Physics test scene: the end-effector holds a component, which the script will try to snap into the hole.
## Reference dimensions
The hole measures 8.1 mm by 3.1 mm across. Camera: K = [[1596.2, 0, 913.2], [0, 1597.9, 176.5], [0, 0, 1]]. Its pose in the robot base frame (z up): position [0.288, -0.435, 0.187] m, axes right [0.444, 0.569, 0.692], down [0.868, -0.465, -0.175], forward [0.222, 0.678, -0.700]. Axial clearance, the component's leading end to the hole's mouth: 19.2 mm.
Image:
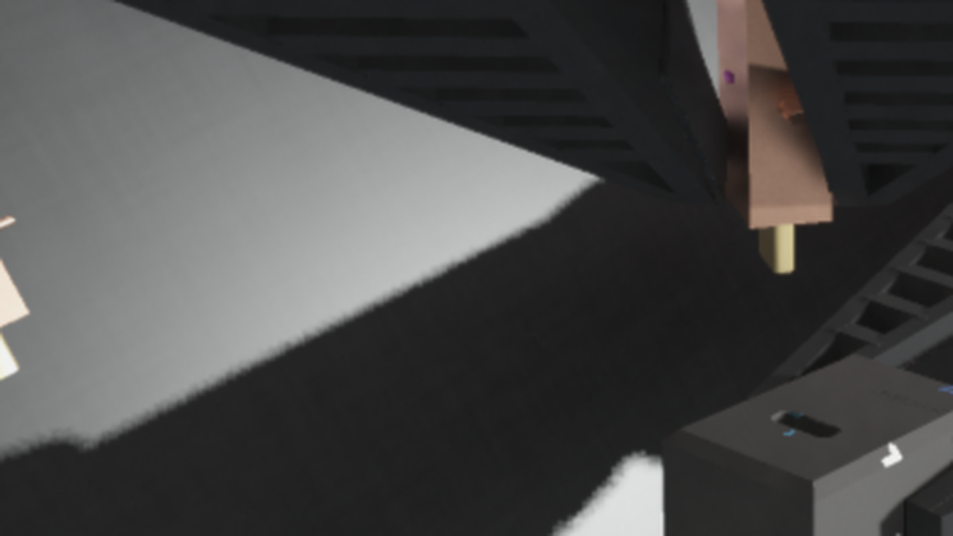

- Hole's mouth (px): [805, 424]
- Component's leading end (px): [775, 261]
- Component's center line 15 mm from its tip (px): [773, 116]
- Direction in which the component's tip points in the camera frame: [-0.01, 0.96, 0.28]
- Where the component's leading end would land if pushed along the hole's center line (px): [775, 438]
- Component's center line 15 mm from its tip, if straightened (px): [776, 115]
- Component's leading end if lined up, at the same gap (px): [807, 250]

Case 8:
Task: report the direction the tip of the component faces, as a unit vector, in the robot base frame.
[0.89, -0.26, -0.37]

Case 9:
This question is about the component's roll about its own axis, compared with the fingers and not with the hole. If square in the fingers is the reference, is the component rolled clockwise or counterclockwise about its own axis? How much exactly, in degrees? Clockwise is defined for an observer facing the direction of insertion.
20° counterclockwise

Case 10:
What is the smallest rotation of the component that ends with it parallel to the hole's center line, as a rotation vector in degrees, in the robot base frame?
[-1, 0, -1]

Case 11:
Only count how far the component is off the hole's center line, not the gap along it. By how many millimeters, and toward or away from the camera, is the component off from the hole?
3.5 mm toward the camera.

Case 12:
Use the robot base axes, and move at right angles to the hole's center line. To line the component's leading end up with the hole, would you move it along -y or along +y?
+y

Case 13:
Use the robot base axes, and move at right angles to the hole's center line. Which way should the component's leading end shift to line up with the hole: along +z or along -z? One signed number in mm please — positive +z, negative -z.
-0.3

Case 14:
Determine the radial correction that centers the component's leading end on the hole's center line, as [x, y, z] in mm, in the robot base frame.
[1.3, 4.5, -0.3]

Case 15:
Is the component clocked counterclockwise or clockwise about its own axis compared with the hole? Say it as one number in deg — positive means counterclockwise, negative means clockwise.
-33

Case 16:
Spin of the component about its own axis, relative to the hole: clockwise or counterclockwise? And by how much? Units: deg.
33° clockwise

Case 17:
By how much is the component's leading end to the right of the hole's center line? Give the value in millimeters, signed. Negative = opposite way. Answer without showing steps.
-3.2
